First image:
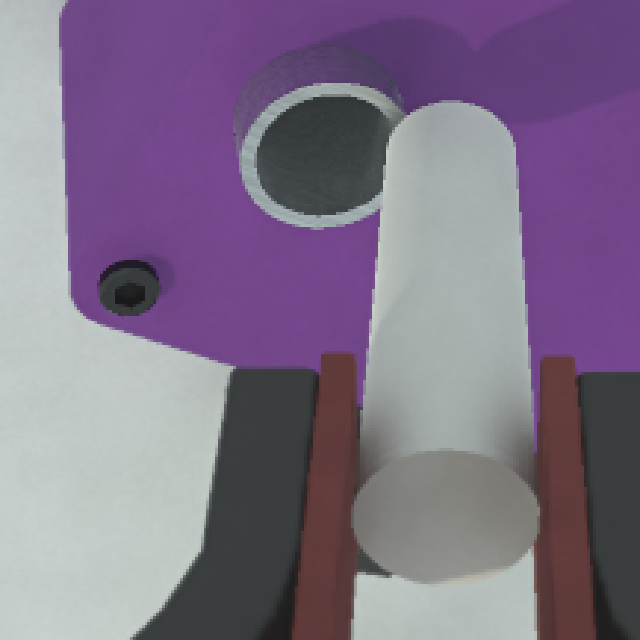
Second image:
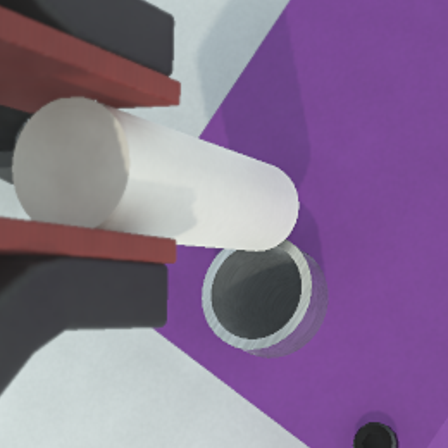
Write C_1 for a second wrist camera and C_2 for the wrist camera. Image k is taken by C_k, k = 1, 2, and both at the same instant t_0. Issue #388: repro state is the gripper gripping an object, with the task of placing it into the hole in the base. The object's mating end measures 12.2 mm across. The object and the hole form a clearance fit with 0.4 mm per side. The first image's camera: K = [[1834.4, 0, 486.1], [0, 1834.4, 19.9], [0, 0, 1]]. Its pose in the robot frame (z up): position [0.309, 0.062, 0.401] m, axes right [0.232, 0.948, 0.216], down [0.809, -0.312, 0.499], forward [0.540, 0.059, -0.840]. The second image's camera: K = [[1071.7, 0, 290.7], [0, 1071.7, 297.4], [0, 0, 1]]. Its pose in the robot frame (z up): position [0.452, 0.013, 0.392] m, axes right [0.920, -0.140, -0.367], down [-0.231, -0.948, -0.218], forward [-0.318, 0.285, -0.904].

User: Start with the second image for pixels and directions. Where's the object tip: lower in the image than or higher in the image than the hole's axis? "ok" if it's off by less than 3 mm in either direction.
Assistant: higher
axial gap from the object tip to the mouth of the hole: 2.0 mm
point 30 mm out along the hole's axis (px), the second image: [142, 227]
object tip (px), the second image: [257, 207]
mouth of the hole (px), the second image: [255, 290]
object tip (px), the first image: [451, 155]
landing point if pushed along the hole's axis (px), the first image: [446, 143]
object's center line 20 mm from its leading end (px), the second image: [186, 191]
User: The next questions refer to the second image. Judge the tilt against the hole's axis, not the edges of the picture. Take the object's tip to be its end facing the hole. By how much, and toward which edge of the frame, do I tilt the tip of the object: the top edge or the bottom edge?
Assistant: 12.0° toward the bottom edge
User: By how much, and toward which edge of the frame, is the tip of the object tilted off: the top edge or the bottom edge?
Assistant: 12.0° toward the top edge
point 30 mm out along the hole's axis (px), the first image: [385, 380]
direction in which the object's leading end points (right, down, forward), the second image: [0.38, 0.01, 0.93]
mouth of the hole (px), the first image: [328, 156]
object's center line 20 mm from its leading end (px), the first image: [449, 300]
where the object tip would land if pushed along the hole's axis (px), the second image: [263, 211]
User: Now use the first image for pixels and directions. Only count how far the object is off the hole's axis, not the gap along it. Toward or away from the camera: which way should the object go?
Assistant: Toward the camera
